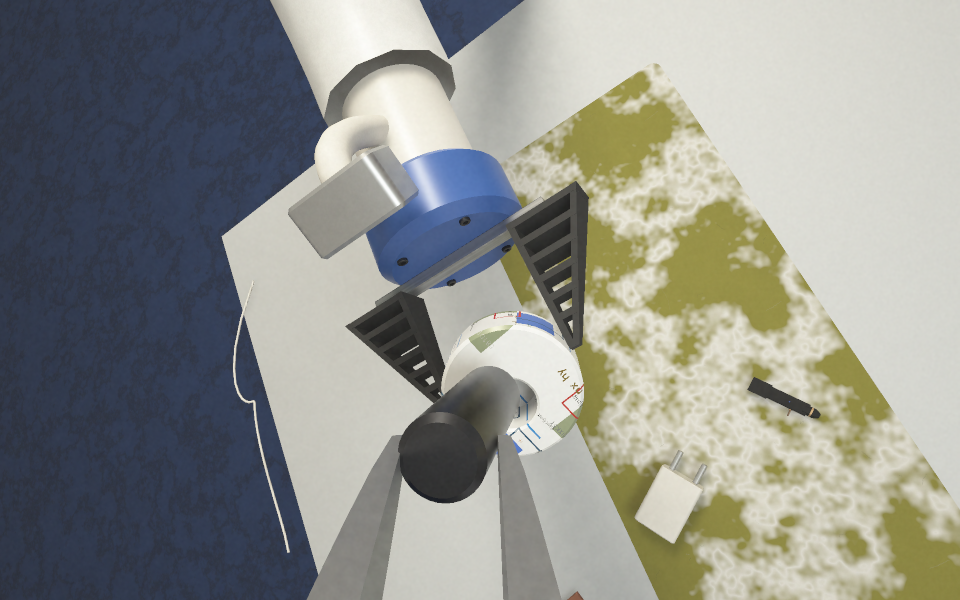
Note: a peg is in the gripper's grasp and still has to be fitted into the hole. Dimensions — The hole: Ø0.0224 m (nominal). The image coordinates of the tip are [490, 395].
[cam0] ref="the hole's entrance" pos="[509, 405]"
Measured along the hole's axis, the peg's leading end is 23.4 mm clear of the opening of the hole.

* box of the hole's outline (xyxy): [482, 379, 537, 429]
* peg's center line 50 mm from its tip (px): [459, 434]
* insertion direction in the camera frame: [0.08, -0.26, 0.96]
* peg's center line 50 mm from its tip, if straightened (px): [478, 473]
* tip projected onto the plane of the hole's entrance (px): [493, 370]

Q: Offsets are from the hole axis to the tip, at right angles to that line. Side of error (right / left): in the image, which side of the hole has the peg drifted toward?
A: Left

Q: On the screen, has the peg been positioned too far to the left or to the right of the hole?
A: It has been positioned too far to the left.

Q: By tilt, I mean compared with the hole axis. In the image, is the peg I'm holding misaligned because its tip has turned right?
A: Yes

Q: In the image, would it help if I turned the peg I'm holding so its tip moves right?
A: No

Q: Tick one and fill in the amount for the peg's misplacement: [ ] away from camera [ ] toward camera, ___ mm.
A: Toward camera, 14 mm

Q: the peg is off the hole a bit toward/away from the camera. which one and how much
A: toward, 14 mm

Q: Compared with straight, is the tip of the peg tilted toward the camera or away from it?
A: The tip is tilted 11.8° away from the camera.

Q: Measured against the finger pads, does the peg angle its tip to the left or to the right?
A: right
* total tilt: 13.8°
